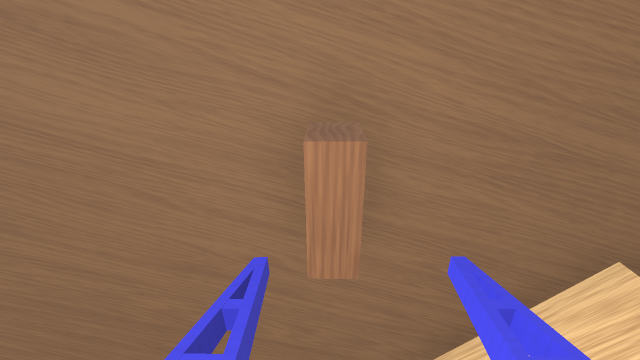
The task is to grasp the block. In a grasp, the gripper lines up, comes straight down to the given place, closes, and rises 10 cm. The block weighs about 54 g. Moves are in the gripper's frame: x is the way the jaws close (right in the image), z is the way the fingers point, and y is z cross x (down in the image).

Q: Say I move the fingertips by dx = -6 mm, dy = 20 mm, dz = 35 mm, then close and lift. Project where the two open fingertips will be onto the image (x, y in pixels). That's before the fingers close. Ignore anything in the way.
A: (273, 247) and (403, 247)

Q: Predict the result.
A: The fingers miss it, and close on air.
